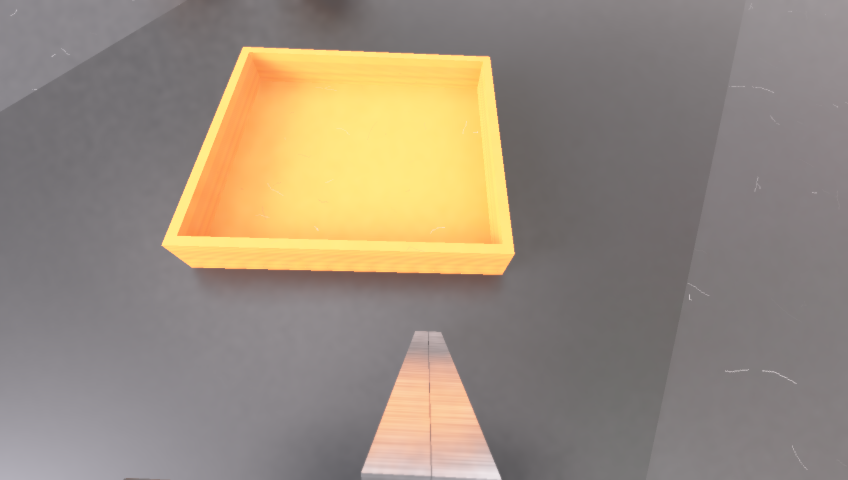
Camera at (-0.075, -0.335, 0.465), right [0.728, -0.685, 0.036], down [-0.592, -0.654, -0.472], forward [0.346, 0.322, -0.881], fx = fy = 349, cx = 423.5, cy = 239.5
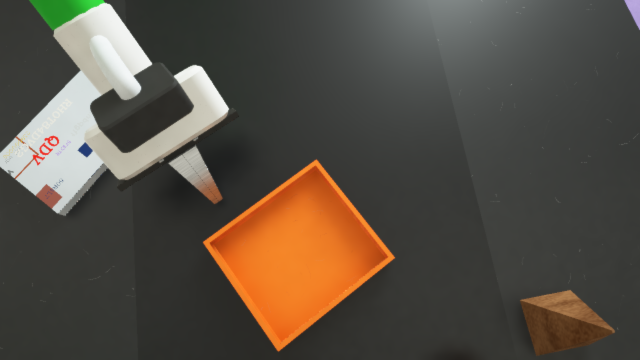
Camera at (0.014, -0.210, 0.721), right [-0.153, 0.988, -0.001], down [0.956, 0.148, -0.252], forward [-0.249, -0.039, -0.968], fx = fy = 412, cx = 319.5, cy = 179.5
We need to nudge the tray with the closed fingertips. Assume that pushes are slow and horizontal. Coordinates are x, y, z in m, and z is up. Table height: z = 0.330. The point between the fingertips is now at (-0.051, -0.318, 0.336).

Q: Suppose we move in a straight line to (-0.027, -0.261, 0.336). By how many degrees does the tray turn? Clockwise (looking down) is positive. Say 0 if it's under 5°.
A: 0
